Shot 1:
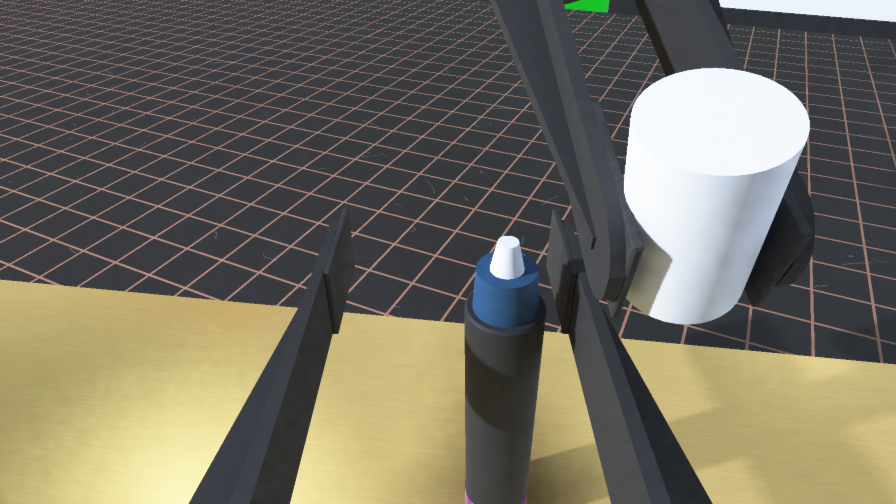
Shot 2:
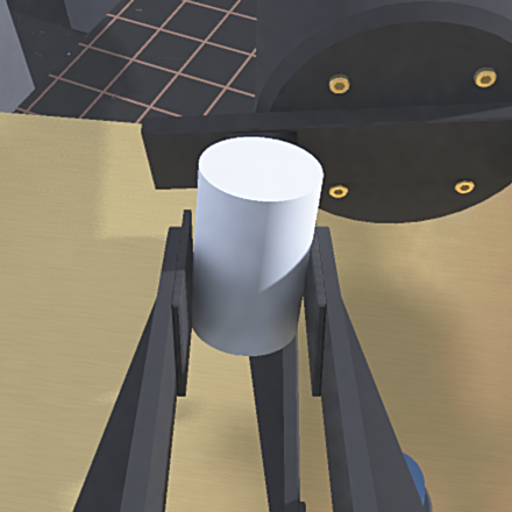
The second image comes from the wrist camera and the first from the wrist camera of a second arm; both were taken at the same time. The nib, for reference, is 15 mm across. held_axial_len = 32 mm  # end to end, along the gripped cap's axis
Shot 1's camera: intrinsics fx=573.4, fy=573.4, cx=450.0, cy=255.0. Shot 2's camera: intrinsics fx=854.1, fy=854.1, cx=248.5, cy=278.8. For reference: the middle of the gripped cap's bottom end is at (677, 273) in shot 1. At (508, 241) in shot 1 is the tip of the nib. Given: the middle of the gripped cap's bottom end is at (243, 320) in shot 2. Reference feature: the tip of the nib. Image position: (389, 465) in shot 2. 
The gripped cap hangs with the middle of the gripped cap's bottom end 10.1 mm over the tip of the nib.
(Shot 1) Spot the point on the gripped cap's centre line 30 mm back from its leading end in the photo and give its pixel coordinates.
(713, 131)
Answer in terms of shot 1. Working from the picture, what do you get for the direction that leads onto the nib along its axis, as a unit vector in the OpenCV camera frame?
[0.02, 0.80, 0.60]
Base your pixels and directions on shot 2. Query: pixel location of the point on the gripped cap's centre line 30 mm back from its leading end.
(259, 178)
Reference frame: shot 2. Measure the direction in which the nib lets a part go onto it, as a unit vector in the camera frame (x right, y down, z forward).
[0.06, 0.61, 0.79]
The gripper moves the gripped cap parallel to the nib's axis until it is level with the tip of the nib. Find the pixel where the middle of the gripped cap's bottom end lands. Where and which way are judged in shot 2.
(247, 349)
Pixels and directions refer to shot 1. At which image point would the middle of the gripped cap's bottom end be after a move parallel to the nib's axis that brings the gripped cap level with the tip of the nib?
(664, 318)
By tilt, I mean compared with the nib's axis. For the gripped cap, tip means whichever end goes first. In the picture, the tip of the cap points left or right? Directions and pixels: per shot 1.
right
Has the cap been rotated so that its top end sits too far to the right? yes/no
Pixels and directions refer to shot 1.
no
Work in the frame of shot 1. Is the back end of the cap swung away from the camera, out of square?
No
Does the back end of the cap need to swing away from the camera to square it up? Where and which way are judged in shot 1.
Yes
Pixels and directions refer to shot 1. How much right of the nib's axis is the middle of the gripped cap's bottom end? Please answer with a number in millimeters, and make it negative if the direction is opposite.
30.7
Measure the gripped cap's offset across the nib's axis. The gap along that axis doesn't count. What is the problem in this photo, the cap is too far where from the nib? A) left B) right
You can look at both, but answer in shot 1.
B
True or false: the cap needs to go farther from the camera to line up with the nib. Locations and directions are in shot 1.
True
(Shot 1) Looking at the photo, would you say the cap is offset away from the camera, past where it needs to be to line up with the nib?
No
